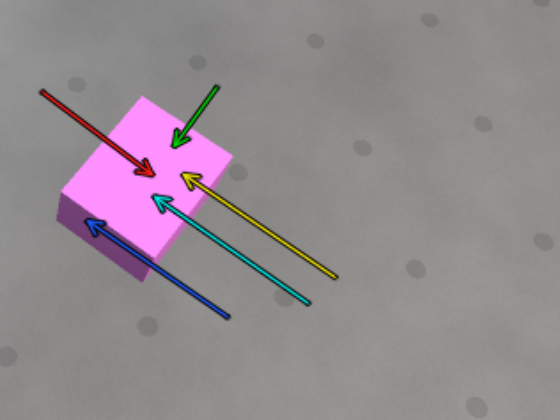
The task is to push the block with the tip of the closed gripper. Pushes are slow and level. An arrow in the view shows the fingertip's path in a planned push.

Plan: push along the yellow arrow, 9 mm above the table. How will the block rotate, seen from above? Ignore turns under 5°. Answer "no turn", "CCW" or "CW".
CCW

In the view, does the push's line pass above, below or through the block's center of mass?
Above it

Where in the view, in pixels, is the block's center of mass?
(142, 189)

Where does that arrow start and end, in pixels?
From (335, 277) to (183, 174)
